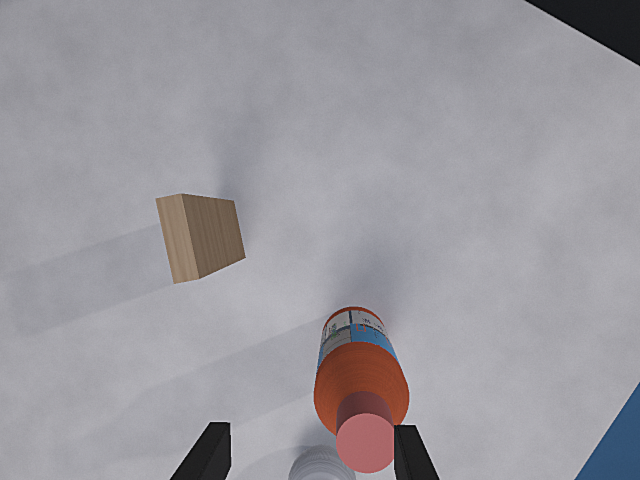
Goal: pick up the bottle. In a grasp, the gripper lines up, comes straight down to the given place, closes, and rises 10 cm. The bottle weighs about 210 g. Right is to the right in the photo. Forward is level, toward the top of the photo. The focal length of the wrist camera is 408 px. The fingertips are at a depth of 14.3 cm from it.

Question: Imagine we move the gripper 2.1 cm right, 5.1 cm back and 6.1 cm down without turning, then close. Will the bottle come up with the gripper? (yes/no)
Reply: no

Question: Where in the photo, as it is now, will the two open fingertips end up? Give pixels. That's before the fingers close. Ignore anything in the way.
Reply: (305, 475) and (419, 478)

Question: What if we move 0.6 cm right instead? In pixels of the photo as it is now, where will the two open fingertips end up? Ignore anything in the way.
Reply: (247, 444) and (411, 447)
